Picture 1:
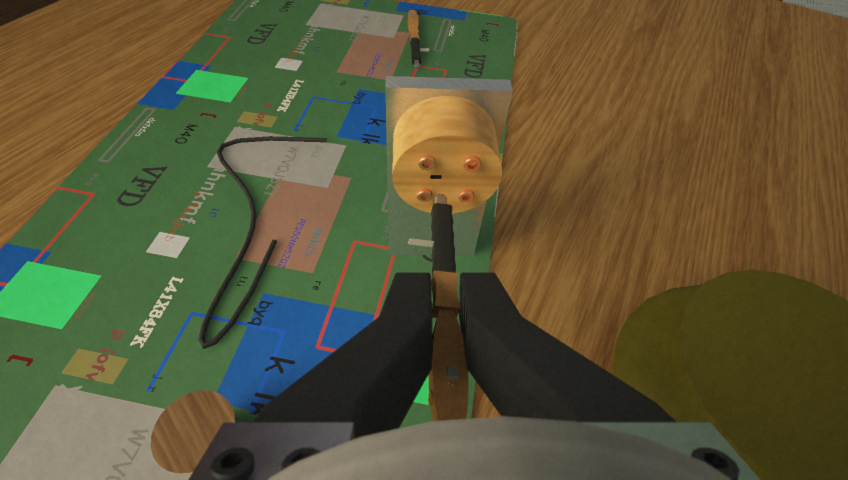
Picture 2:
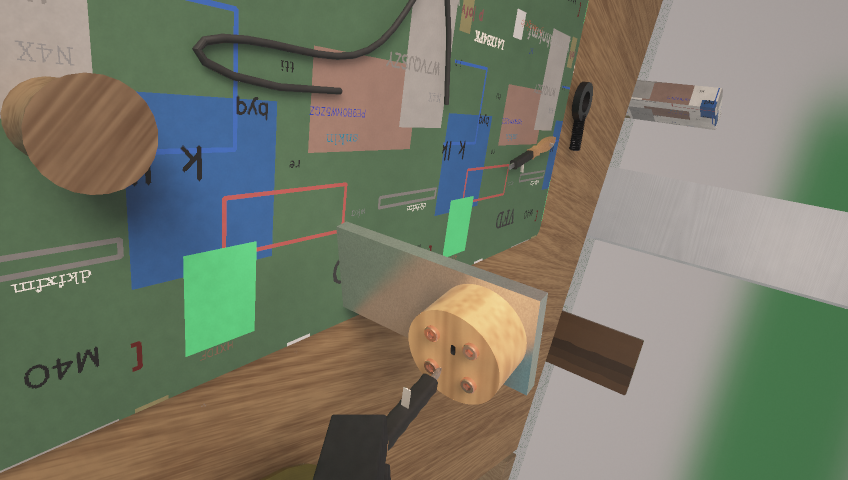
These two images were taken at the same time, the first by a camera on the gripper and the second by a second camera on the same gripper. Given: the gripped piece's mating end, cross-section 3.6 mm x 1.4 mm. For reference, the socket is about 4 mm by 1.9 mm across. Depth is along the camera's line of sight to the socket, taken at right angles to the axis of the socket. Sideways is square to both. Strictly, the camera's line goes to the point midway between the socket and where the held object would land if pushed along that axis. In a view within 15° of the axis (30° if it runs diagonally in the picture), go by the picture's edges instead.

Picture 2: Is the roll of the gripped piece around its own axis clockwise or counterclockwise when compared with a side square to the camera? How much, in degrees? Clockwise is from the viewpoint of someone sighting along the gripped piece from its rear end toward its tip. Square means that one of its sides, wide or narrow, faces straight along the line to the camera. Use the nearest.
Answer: Can't tell exactly from this view: somewhere between 1° clockwise and 33° counterclockwise. A closer look or another angle would help.
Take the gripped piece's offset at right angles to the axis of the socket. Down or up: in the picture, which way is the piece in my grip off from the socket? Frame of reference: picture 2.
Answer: down
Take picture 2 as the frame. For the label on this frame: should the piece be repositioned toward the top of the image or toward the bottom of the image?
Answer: Top
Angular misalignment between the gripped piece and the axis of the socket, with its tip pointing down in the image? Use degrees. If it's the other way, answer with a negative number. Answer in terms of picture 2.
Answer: -4
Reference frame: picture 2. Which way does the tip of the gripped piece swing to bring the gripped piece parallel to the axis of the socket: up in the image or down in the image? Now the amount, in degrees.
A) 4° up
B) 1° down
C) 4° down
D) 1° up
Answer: C
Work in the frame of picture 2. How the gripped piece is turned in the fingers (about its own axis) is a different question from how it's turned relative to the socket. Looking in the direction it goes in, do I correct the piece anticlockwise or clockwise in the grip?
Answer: anticlockwise
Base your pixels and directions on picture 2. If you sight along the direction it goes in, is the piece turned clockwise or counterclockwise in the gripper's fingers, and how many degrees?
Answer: Clockwise, 10 degrees
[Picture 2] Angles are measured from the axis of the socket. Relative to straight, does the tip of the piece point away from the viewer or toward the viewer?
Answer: away
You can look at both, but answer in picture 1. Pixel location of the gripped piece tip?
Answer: (441, 194)
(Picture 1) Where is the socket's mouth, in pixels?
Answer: (436, 177)
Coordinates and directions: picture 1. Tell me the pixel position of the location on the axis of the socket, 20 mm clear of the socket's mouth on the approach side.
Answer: (438, 223)
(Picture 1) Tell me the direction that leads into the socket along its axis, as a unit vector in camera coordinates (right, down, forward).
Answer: [-0.02, -0.80, 0.60]
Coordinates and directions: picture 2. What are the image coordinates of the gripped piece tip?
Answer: (440, 369)
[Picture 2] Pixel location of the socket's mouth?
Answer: (453, 350)
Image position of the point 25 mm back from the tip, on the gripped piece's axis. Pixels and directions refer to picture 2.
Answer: (397, 421)
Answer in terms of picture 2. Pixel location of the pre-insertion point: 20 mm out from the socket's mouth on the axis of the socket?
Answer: (417, 385)
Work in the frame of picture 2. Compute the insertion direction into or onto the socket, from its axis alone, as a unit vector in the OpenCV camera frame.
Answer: [0.59, -0.37, 0.72]
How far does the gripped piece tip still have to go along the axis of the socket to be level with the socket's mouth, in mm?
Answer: 9 mm
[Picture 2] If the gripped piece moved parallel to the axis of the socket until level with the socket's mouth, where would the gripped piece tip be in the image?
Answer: (455, 354)
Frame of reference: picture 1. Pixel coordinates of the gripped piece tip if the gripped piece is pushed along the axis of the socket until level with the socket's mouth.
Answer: (439, 174)
